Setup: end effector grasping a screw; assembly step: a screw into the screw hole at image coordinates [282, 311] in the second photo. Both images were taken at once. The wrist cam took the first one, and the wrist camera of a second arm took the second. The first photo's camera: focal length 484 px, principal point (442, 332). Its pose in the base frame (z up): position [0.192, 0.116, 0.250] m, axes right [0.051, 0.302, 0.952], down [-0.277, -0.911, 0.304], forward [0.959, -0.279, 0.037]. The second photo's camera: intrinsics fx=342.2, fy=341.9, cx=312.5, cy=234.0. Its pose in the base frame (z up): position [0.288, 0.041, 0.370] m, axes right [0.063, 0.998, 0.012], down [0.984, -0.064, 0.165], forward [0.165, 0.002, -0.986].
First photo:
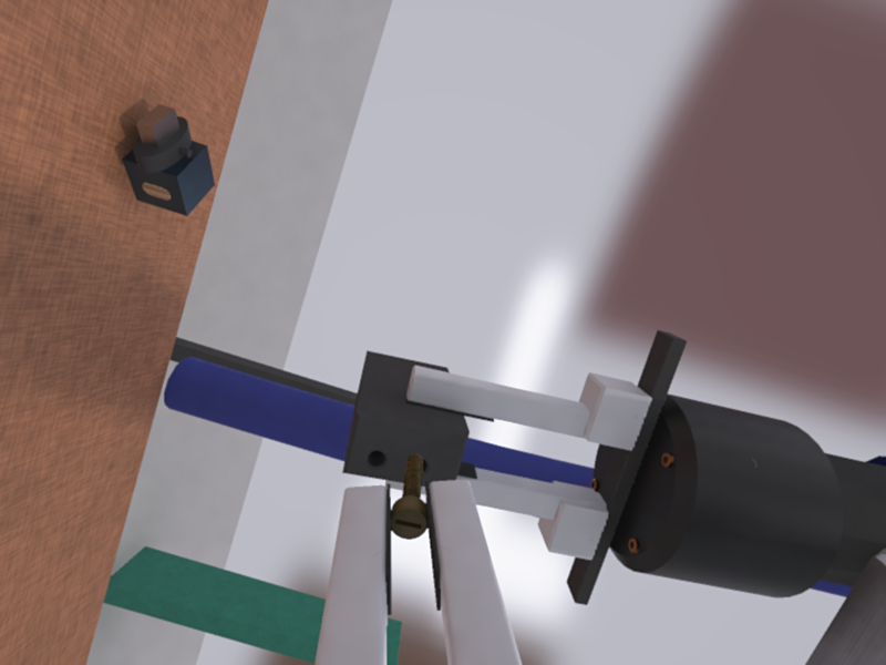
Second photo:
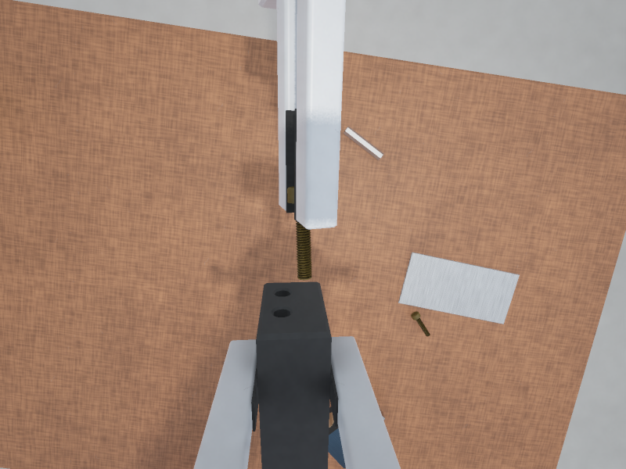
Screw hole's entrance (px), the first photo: (418, 467)
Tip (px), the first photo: (414, 460)
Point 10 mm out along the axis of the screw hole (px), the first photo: (420, 484)
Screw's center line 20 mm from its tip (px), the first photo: (411, 499)
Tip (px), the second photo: (304, 277)
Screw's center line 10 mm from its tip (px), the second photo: (303, 248)
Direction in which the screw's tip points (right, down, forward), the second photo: [0.02, 0.98, 0.21]
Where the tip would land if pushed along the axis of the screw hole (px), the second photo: (304, 305)
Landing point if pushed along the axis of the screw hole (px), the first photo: (413, 444)
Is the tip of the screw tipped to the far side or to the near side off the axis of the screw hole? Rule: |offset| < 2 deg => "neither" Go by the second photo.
Near side
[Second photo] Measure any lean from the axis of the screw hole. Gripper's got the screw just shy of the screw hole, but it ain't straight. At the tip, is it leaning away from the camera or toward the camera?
Toward
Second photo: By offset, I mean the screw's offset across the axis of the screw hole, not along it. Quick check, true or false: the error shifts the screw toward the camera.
False
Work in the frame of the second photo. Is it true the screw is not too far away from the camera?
No
